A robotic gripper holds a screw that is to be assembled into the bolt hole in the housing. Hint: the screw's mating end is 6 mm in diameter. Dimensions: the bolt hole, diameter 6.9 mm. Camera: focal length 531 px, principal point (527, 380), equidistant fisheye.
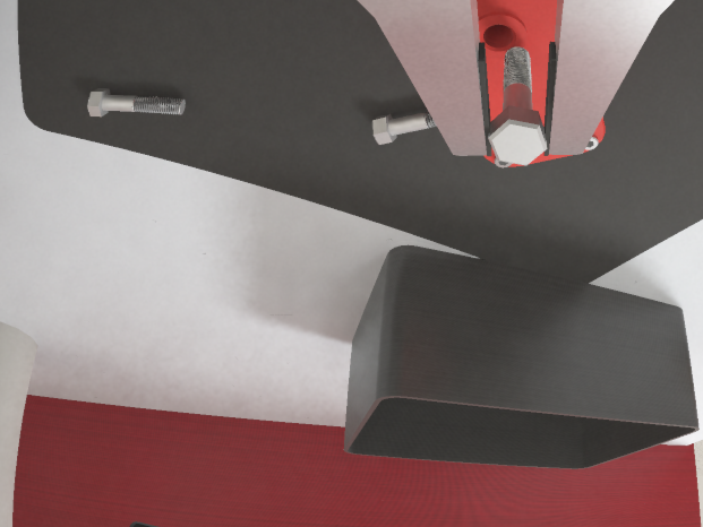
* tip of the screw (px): (517, 57)
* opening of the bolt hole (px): (498, 37)
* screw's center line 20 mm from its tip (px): (517, 97)
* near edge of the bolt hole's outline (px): (498, 26)
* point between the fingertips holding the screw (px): (517, 147)
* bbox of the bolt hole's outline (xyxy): [483, 26, 513, 49]
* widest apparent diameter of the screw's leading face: 25 px
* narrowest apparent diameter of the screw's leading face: 21 px
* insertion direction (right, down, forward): [-0.03, -0.94, 0.33]
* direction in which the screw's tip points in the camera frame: [-0.02, -0.87, 0.50]
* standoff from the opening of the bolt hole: 2 mm
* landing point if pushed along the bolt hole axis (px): (517, 51)

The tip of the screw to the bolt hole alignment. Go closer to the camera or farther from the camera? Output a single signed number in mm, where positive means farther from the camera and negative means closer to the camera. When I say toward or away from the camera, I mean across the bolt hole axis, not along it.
-4

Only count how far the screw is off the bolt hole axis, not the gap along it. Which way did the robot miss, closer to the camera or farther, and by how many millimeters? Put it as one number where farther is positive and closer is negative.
+4 mm

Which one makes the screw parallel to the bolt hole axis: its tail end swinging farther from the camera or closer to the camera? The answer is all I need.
farther

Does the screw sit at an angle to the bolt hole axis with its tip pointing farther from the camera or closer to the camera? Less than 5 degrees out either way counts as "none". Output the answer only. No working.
farther

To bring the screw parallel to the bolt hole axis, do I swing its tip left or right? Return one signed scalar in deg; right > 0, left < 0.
-1

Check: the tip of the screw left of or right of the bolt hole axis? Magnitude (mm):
4 mm right

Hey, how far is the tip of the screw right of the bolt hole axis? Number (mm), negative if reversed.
4
